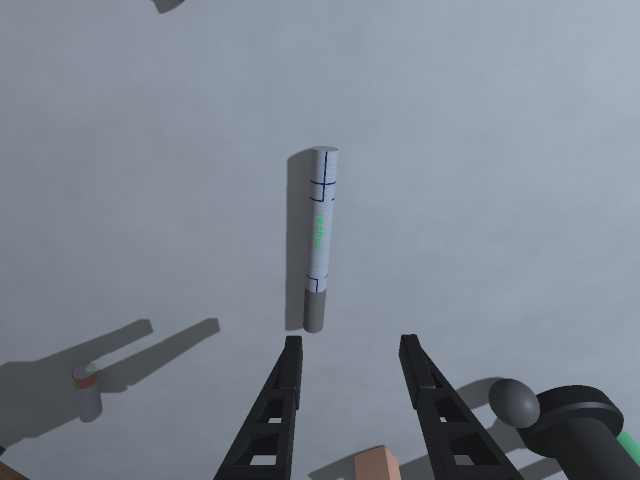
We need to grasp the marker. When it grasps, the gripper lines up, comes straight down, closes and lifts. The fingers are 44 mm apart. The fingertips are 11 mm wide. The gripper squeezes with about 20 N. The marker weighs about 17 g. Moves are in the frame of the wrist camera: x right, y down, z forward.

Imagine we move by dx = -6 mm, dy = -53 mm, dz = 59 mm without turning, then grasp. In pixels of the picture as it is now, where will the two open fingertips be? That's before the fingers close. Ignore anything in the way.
[298, 232] and [366, 231]

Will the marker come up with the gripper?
No.

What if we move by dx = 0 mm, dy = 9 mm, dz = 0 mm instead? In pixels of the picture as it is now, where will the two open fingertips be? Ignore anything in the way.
[302, 366] and [399, 365]

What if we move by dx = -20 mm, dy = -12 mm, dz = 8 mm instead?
[260, 316] and [352, 315]

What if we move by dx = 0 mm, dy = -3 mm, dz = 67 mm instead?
[308, 306] and [373, 306]

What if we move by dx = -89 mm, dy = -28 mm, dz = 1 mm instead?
[110, 283] and [204, 281]

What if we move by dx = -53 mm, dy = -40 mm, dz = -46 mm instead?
[119, 266] and [263, 263]

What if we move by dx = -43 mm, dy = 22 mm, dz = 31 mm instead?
[229, 365] and [307, 364]
